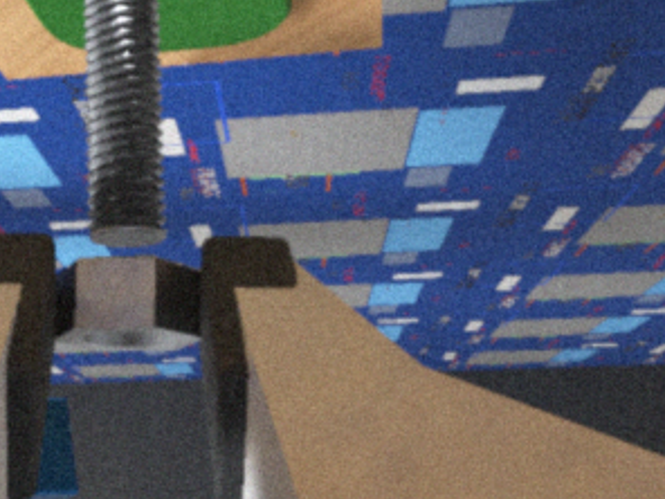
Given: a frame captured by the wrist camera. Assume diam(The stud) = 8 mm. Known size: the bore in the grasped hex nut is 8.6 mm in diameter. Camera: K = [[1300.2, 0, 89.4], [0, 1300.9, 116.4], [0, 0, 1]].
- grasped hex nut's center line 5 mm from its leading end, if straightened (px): (129, 321)
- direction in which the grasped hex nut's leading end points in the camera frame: [0.02, -0.94, 0.33]
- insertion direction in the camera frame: [-0.01, -0.95, 0.31]
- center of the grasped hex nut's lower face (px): (128, 270)
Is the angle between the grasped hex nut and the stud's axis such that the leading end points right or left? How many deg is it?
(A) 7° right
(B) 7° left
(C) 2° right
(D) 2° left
C
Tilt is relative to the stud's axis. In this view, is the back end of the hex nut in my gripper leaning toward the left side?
Yes
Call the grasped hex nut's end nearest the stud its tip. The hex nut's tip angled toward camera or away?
away
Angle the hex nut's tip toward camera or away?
toward
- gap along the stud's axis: 3.1 mm
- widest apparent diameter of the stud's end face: 77 px
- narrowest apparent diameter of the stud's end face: 17 px
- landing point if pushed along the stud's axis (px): (127, 239)
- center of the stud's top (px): (127, 239)
